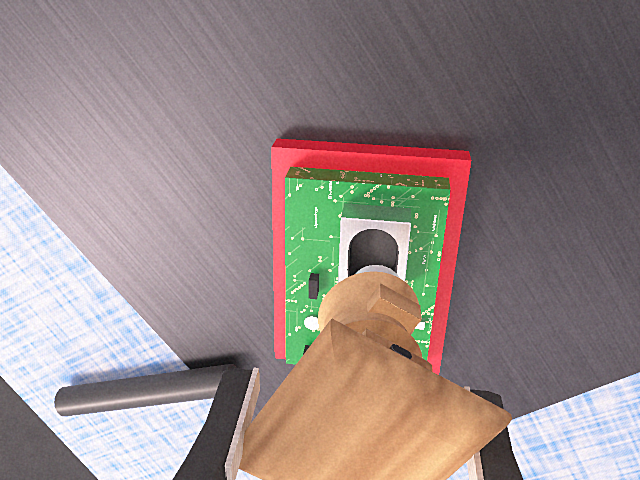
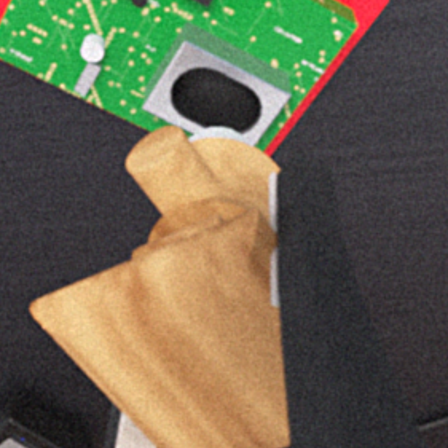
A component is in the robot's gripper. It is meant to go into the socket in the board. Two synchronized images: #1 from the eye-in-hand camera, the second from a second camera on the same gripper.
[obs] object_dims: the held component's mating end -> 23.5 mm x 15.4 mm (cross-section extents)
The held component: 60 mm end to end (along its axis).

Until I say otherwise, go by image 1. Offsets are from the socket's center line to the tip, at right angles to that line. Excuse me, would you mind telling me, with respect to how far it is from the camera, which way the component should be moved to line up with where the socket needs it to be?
Farther from the camera
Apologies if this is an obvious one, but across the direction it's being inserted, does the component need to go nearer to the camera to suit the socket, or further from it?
further
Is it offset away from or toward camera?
Toward
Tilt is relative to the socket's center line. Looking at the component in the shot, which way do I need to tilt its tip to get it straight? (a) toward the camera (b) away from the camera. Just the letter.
b
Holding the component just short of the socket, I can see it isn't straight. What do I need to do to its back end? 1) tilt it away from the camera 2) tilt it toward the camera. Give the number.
2
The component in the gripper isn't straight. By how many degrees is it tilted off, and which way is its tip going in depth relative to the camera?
2.0°, tip toward the camera
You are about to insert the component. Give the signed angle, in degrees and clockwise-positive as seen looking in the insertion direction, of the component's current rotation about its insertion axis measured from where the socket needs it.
+28.8°
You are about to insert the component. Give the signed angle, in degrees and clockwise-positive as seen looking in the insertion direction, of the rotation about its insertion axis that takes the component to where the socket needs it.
-28.8°
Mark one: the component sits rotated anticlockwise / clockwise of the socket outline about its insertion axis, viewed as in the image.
clockwise
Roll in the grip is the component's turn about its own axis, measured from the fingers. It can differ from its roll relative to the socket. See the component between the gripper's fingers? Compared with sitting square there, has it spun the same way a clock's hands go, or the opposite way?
It has spun the same way as a clock's hands, by 28.8°.
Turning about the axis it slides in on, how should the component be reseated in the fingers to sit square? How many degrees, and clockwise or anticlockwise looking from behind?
28.8 degrees anticlockwise
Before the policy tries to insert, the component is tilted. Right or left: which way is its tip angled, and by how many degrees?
Left, 1.6 degrees
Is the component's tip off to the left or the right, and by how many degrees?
The left, 1.6°
